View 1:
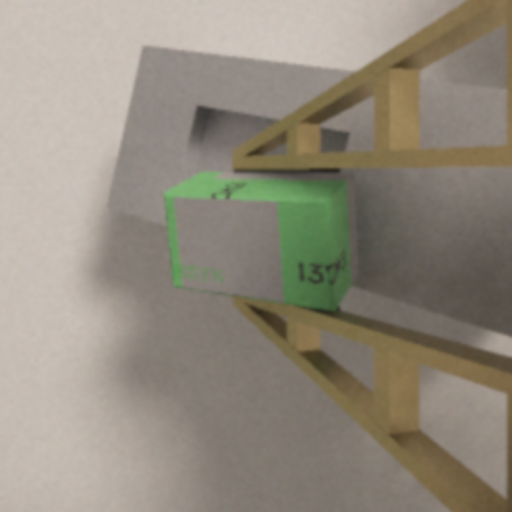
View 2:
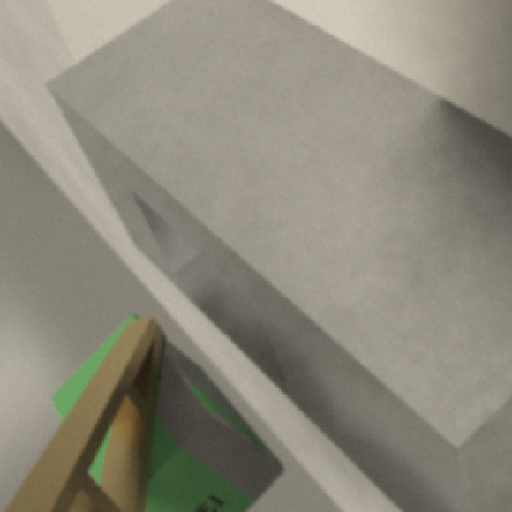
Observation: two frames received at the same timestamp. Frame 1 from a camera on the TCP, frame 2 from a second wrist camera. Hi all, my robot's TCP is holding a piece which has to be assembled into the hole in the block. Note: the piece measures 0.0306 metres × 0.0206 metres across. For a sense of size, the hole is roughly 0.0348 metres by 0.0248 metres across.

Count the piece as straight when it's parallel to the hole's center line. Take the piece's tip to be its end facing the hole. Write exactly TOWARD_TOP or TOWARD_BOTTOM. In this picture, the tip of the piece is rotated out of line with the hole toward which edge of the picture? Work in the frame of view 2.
TOWARD_TOP

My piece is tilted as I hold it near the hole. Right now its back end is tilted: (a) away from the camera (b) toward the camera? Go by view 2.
a

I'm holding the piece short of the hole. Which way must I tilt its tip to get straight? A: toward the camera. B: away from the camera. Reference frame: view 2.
B

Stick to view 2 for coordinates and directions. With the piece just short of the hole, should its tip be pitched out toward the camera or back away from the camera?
Back away from the camera

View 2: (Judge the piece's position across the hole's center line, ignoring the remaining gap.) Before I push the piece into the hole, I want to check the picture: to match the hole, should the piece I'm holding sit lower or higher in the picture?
higher

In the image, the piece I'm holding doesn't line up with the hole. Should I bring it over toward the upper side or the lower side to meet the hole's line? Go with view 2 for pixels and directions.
upper
